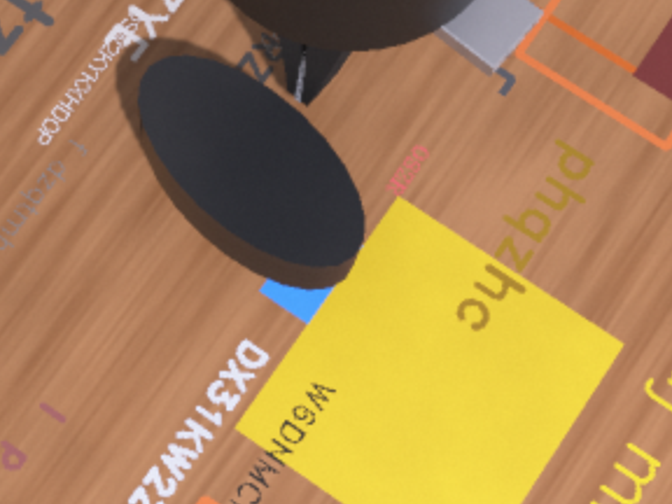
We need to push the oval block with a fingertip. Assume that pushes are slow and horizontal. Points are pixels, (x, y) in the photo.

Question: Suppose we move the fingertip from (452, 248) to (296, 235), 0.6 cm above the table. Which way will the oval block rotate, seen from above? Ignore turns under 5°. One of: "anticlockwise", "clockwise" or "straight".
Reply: clockwise
